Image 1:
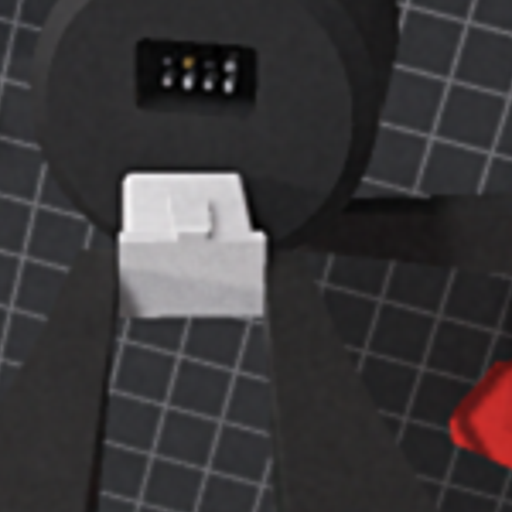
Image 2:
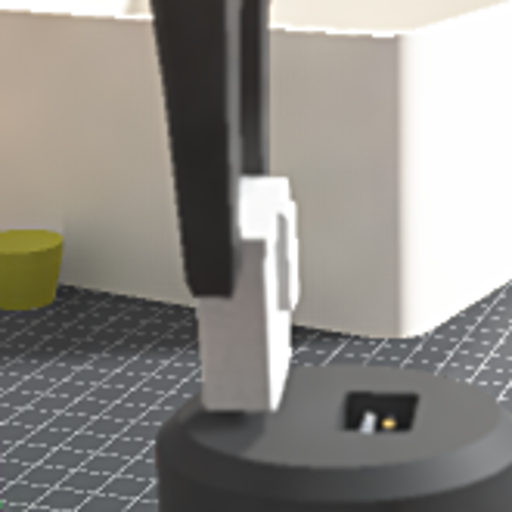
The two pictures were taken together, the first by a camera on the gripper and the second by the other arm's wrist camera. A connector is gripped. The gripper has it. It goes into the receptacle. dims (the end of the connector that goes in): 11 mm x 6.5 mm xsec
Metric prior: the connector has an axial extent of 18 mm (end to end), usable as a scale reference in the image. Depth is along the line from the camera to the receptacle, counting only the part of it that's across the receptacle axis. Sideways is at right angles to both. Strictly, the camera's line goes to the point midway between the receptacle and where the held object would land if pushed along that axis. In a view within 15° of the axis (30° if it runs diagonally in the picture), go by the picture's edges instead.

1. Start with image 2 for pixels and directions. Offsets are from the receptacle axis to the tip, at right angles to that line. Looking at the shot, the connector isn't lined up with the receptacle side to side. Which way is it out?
Left
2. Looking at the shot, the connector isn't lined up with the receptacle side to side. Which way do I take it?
Right
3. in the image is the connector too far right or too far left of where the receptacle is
too far left
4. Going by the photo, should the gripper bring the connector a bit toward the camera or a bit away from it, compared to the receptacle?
A bit toward the camera, 2.2 mm.
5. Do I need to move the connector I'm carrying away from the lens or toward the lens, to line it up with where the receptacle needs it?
I need to move it toward the lens.
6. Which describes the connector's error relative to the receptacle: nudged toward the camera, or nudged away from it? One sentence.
It's nudged away from the camera.
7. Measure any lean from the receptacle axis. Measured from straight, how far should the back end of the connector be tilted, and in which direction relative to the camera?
12.9°, away from the camera
